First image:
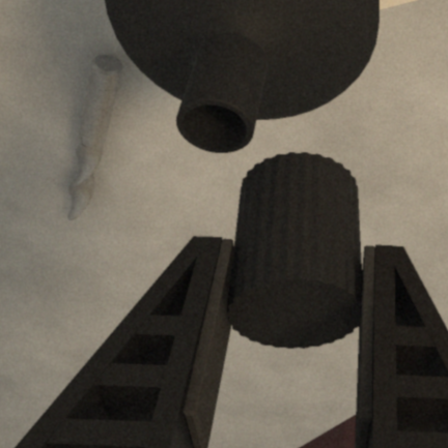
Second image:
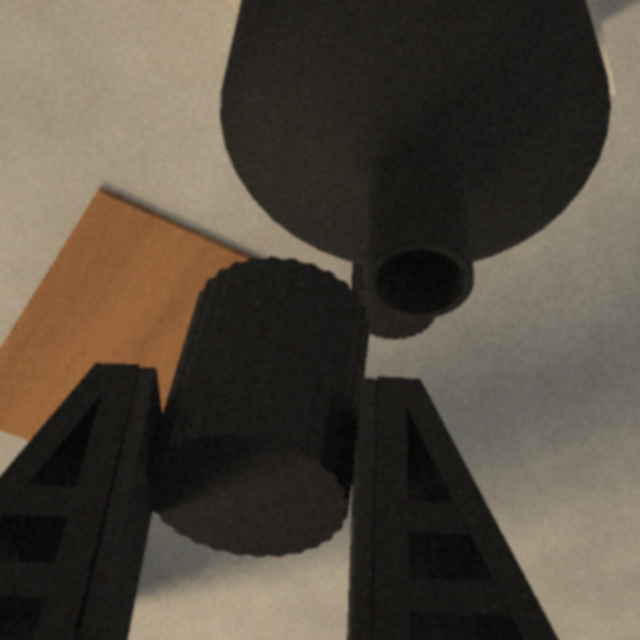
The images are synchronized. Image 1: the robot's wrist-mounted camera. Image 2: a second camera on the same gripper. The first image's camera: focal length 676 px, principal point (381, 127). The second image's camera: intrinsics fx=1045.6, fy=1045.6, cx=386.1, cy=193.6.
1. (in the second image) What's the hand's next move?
Swing the held cap's back end 4° right, pivoting on its leading end. Shift the held cap 16 mm right and 4 mm away from the camera. Then guide it straight on.
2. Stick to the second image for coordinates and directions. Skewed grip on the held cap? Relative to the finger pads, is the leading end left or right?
Right
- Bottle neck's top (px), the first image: (215, 127)
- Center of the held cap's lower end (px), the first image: (299, 191)
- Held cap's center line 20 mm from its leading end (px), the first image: (296, 292)
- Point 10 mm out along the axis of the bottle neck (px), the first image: (204, 168)
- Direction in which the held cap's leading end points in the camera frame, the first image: [-0.06, -0.70, 0.71]
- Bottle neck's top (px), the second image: (419, 282)
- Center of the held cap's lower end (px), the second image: (283, 321)
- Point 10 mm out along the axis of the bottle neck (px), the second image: (420, 342)
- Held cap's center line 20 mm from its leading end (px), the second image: (252, 464)
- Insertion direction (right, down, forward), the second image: [0.00, -0.64, 0.77]
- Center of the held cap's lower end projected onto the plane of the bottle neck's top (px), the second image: (290, 255)
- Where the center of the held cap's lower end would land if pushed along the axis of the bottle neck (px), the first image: (305, 146)
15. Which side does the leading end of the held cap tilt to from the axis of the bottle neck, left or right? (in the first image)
Left
